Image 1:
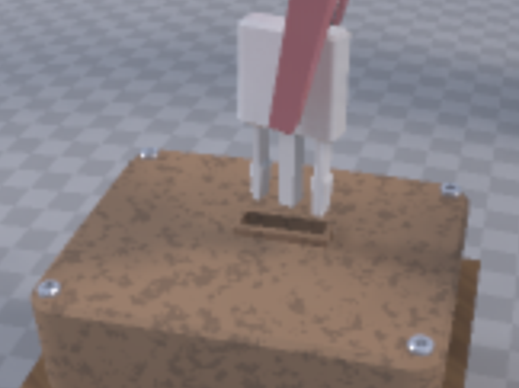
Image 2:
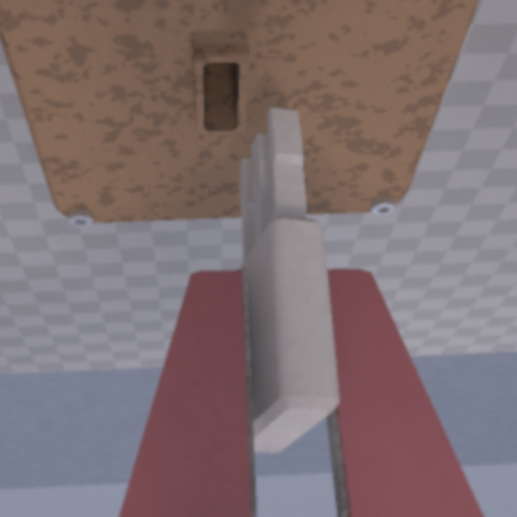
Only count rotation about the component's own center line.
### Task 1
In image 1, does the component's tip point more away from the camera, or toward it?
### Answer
away
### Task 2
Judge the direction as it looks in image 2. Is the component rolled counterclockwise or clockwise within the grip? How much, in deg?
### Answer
14.5 deg clockwise
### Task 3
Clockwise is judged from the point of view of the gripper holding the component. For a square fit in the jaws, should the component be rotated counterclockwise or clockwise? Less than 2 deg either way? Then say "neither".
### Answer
counterclockwise
